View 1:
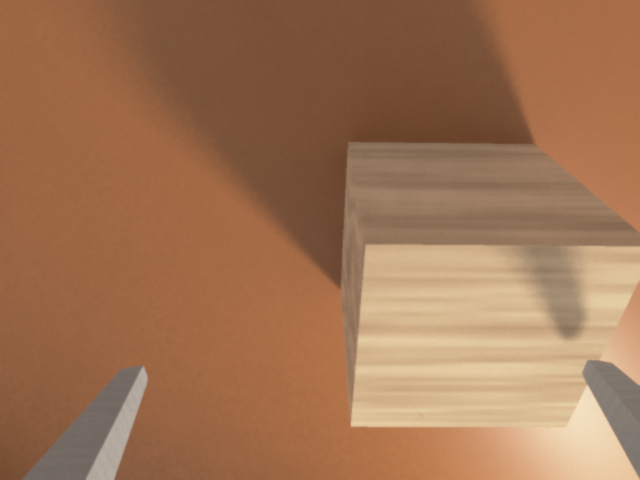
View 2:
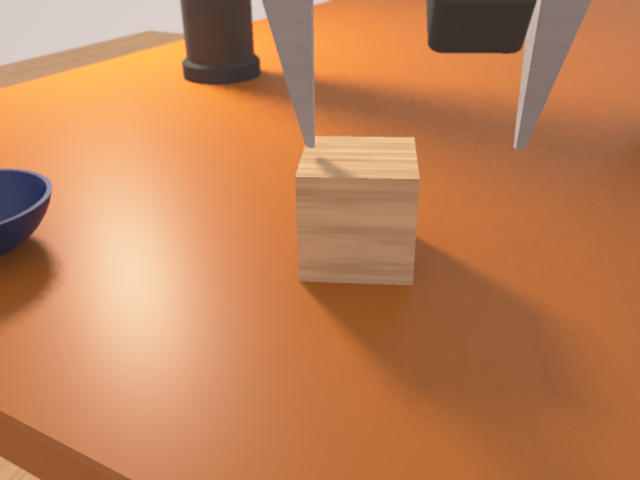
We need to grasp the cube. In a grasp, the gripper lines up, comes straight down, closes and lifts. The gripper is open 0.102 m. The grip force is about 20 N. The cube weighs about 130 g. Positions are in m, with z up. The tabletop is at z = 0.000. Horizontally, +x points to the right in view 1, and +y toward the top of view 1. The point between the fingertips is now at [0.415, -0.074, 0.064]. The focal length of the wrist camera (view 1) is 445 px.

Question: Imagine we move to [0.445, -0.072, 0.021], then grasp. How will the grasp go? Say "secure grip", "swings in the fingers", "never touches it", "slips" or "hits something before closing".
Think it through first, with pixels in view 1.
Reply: Open fingertips: [284, 260] and [613, 256]
Their height above the table: 0.021 m
Way in: clear.
The fingers overlap it by 0.038 m from their tips.
Width at the pads: 0.059 m
Once gripped, the pads press on it head-on.
Weight: about 130 g
Center of mass: [449, 275], 0.001 m horizontally from the middle of where it's gripped
The pads can hold that.
Answer: secure grip
